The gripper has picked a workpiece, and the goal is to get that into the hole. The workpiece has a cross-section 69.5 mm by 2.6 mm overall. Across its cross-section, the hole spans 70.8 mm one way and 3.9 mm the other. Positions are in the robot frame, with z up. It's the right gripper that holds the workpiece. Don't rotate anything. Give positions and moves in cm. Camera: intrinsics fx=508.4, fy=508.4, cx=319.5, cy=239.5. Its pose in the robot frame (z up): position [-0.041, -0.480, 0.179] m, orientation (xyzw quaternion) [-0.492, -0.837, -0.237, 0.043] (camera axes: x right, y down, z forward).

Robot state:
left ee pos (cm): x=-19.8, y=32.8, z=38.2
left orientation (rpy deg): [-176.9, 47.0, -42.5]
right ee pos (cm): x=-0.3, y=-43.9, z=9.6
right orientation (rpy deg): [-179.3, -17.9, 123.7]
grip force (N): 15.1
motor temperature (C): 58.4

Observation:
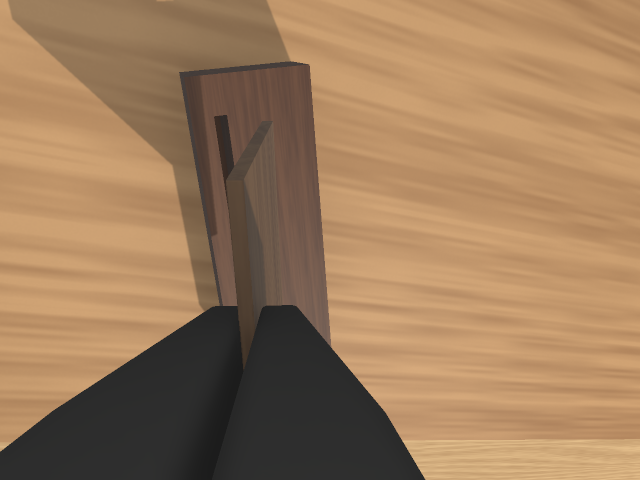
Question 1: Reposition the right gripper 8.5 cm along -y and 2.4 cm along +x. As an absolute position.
x=2.1, y=-52.4, z=9.6
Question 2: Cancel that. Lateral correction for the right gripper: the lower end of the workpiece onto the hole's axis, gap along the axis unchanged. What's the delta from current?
x=0.6, y=-0.2, z=0.0
